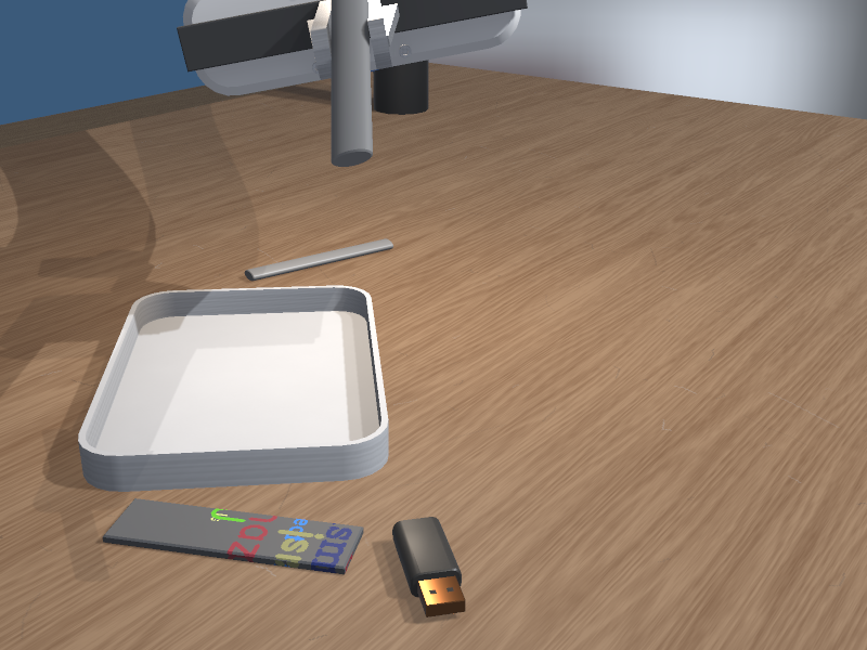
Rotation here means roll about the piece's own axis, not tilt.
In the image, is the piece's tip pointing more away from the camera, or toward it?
toward

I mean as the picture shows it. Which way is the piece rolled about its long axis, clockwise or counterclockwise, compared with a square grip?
counterclockwise

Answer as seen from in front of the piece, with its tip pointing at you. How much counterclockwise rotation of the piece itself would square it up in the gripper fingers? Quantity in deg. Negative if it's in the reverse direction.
-12
